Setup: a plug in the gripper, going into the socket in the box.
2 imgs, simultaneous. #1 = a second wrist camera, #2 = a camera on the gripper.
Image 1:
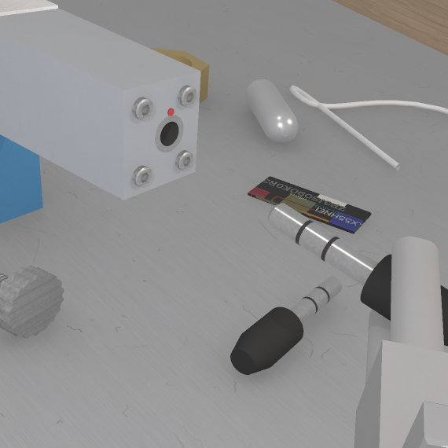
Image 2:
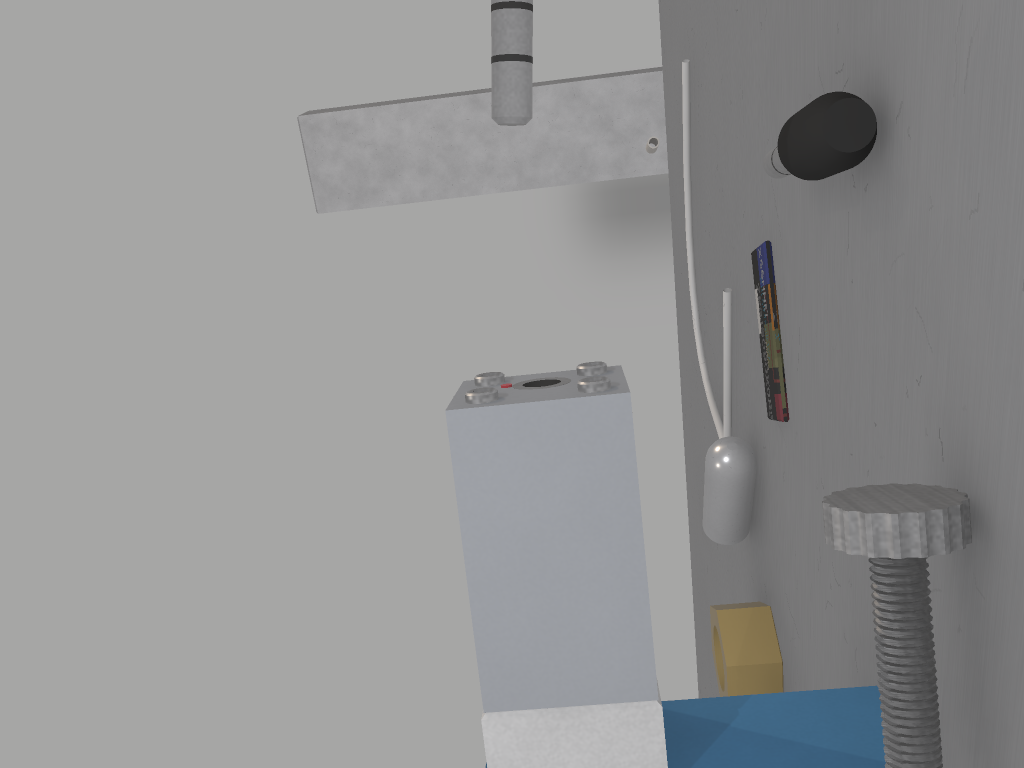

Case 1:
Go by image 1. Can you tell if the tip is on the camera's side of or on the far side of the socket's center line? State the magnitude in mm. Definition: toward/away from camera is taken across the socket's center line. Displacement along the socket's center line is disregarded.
9 mm to the camera's side
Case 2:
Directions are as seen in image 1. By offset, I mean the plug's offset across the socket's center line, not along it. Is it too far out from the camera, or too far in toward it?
Too far in toward the camera, 9 mm.
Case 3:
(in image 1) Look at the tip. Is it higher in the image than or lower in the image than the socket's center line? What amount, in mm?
6 mm lower
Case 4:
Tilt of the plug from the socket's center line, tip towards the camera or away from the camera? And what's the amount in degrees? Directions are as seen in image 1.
3° towards
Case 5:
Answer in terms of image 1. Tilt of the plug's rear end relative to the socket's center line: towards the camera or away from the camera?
away
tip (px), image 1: (274, 212)
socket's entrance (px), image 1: (169, 133)
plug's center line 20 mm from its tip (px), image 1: (341, 256)
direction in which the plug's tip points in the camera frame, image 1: [-0.82, -0.52, 0.24]
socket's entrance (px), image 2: (541, 383)
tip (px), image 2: (511, 124)
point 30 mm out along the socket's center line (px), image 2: (523, 210)
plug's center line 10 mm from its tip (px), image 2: (511, 57)
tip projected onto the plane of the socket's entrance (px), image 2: (541, 395)
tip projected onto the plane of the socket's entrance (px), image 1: (138, 145)
